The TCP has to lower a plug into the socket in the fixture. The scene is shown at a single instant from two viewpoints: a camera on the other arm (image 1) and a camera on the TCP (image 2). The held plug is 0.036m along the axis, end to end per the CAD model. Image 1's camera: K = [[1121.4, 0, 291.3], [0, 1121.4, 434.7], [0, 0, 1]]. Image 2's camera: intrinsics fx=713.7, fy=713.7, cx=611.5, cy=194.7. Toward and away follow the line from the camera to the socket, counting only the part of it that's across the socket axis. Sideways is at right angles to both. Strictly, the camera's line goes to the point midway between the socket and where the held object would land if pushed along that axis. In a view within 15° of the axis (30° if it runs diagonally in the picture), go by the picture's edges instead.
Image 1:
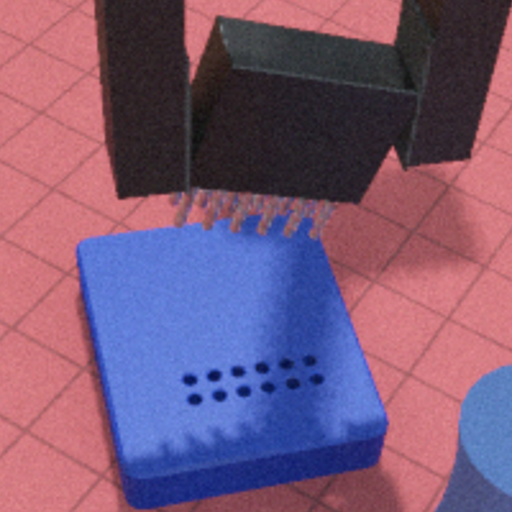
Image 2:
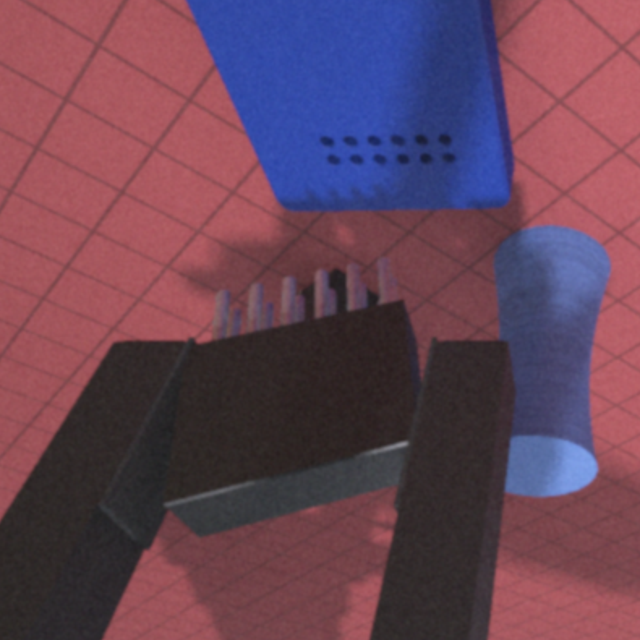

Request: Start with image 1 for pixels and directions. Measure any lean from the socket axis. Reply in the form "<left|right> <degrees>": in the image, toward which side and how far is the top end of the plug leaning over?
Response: right 16
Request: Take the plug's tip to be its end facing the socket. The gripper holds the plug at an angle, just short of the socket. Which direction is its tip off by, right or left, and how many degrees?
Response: Left, 16 degrees
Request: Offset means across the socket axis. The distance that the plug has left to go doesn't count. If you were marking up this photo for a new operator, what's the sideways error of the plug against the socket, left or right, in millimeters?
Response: Left, 3.6 mm
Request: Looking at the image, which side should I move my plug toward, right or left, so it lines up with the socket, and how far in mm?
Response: Right, 3.6 mm
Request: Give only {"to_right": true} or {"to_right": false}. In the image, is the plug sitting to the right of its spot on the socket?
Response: {"to_right": false}
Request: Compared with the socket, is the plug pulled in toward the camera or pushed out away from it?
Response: Pushed out
